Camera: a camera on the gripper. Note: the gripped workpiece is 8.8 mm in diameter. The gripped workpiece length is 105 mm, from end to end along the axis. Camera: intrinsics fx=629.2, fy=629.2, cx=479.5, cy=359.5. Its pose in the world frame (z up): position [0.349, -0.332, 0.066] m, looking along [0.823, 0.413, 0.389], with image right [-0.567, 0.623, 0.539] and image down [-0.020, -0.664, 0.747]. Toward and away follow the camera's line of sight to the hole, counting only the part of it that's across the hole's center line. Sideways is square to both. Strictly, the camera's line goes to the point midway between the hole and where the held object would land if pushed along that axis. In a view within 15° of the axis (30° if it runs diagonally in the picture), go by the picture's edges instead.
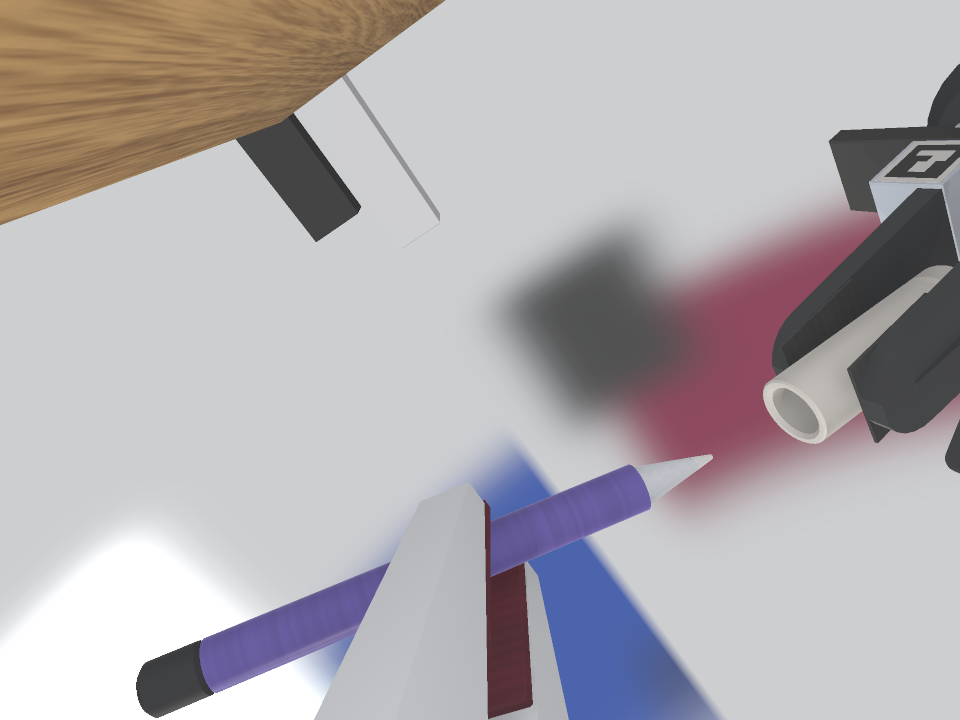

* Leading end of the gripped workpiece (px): [711, 456]
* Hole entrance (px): [792, 413]
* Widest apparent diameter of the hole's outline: 58 px
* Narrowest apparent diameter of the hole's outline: 29 px
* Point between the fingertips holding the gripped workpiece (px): [481, 534]
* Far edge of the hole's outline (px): [780, 421]
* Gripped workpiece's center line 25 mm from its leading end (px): [592, 506]
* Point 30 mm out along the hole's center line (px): [675, 499]
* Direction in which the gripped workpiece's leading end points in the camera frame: [0.93, -0.34, 0.16]
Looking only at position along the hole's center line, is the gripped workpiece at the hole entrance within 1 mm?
No
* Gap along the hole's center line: 20.1 mm
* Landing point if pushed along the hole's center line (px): [789, 399]
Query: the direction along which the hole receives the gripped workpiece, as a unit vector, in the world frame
[-0.29, 0.95, 0.14]
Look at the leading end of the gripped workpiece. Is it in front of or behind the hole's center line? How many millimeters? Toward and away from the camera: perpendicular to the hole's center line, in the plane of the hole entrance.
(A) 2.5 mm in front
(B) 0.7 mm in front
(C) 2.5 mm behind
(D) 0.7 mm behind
A
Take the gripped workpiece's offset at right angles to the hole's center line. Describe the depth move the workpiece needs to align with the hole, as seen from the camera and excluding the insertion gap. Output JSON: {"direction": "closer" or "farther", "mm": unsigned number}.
{"direction": "farther", "mm": 2.5}
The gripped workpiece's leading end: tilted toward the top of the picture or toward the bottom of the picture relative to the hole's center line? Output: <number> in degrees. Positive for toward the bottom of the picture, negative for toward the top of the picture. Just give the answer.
12
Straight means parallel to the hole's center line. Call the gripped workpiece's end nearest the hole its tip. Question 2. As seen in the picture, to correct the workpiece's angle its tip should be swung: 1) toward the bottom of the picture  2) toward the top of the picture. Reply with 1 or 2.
2
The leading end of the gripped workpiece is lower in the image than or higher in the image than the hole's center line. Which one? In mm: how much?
2.3 mm higher
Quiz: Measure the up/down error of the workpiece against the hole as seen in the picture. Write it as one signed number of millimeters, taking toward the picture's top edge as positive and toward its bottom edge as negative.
+2.3 mm
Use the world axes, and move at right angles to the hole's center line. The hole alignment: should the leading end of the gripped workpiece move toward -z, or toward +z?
+z
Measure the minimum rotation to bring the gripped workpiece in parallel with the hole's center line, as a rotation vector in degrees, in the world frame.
[-10, -2, -7]
